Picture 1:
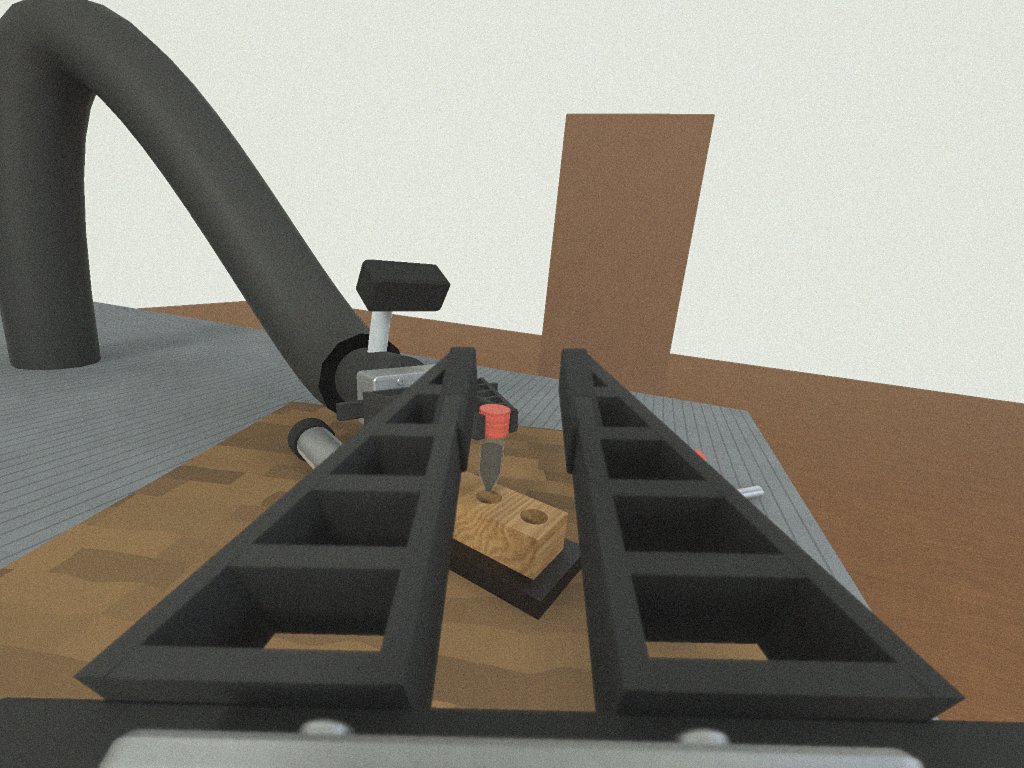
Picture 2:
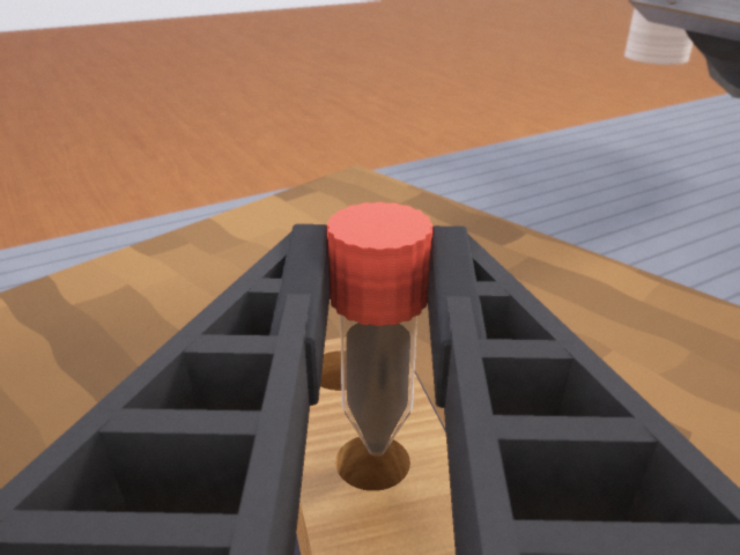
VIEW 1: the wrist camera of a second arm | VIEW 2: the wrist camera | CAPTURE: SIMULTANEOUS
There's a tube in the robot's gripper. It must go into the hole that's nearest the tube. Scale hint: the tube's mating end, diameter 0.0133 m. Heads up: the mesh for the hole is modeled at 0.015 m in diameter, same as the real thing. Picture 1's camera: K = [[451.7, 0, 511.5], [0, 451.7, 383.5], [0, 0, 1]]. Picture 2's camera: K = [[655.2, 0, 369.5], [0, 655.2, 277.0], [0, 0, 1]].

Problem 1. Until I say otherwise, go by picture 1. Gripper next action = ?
Shift the tube 0.7 mm right. Then slide it straight in.
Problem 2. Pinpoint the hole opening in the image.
(488, 496)
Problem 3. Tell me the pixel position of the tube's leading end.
(488, 491)
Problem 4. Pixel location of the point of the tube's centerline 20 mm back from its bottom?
(490, 459)
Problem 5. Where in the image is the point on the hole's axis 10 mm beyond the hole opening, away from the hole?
(490, 480)
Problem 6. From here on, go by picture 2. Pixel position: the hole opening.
(372, 461)
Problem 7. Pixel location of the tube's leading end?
(376, 449)
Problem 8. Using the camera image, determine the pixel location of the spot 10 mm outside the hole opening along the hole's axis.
(373, 424)
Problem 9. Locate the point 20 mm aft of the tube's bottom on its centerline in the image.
(377, 370)
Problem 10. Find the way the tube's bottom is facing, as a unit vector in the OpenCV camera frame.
[0.00, 0.86, 0.51]
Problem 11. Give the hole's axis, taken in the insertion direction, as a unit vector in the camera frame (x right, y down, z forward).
[-0.01, 0.86, 0.51]
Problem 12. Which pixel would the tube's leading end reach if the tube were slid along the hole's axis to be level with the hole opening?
(376, 462)
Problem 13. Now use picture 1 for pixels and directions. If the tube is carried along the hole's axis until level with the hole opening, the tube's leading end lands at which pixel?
(487, 496)
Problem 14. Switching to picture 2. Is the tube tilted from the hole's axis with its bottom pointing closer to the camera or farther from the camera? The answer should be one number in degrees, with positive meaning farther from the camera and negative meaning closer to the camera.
0
